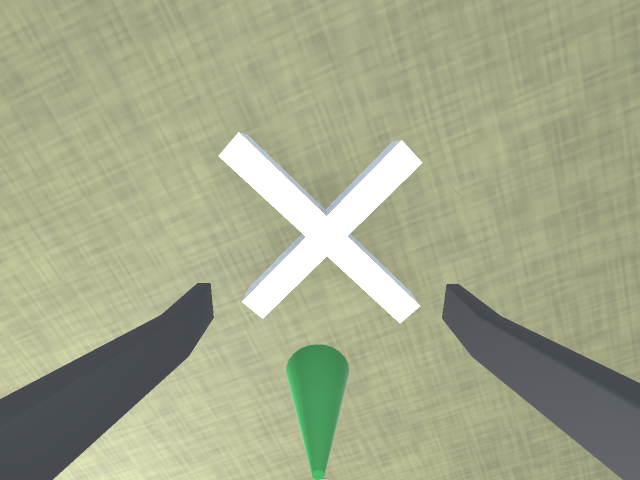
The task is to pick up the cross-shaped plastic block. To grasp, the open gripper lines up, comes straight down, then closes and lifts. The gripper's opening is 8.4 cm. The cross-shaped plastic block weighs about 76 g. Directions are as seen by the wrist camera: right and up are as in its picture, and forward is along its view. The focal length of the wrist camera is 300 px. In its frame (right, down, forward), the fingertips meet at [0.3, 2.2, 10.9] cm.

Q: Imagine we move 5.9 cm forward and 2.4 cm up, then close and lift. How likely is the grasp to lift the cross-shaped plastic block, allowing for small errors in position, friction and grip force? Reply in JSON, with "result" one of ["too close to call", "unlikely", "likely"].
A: {"result": "too close to call"}

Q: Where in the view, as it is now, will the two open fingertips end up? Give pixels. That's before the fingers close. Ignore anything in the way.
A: [250, 235] and [399, 237]

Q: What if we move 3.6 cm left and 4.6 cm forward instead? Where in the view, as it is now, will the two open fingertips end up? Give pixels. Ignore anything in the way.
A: [174, 282] and [337, 283]

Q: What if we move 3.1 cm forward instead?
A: [236, 286] and [416, 287]

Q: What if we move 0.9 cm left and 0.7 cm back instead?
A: [179, 305] and [427, 306]

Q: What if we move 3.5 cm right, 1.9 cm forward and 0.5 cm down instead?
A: [310, 303] and [506, 303]

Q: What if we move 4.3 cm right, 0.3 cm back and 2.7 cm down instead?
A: [330, 379] and [568, 379]

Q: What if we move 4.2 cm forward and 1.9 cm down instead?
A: [242, 321] and [409, 321]

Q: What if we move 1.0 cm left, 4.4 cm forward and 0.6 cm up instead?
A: [223, 272] and [388, 273]

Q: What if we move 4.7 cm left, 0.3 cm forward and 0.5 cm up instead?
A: [86, 286] and [314, 288]
